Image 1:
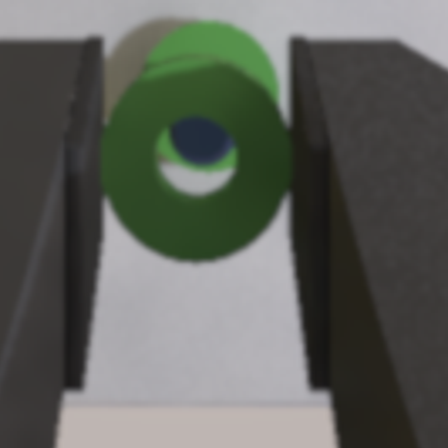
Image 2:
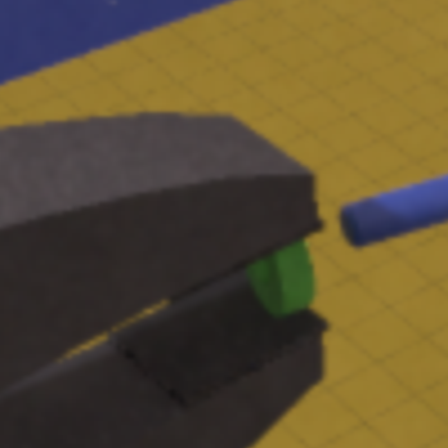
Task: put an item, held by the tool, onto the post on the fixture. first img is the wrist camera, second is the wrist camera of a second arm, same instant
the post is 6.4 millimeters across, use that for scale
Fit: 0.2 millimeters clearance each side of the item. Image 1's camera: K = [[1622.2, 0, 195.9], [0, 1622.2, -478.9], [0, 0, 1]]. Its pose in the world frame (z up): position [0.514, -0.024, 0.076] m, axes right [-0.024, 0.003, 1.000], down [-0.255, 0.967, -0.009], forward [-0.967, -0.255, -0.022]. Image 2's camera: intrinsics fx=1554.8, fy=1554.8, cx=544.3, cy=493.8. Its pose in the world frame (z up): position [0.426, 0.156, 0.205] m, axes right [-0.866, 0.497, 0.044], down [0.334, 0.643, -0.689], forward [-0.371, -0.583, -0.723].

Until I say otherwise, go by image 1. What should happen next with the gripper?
Move the item 0.8 mm toward the top of the picture. Then slide it straight on.
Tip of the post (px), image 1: (202, 130)
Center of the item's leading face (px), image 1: (197, 151)
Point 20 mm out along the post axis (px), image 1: (197, 157)
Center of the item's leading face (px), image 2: (290, 250)
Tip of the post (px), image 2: (346, 228)
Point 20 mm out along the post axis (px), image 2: (210, 268)
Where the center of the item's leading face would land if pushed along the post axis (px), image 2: (348, 232)
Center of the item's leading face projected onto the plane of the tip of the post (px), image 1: (199, 139)
